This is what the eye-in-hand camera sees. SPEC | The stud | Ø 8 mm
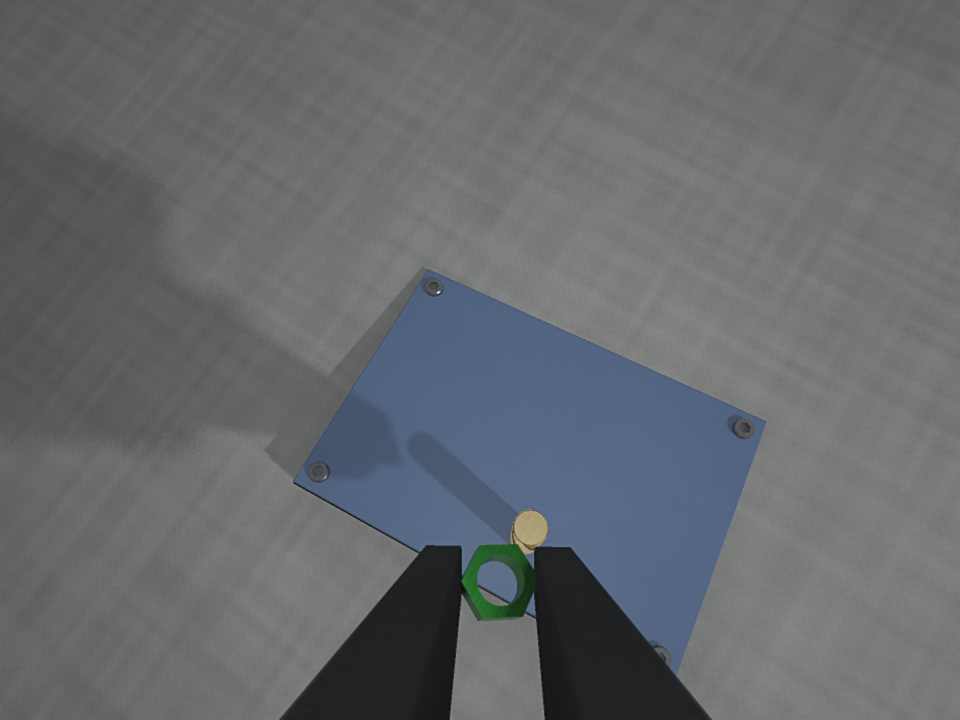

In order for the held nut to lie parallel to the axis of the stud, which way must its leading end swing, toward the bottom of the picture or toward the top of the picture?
up

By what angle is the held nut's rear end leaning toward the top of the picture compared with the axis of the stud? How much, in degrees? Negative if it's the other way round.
6.5

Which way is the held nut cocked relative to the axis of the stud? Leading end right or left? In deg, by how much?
left, 10.0°

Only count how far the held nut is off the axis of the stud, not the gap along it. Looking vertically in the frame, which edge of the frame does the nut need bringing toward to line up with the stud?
The top edge
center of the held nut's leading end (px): (494, 584)
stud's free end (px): (530, 527)
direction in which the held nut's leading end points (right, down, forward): [-0.15, 0.47, 0.87]

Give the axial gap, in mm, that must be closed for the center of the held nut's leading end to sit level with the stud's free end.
Can't tell exactly from nearly end-on: roughly 6 to 21 mm. A side view would settle it.
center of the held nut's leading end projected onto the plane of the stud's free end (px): (495, 585)
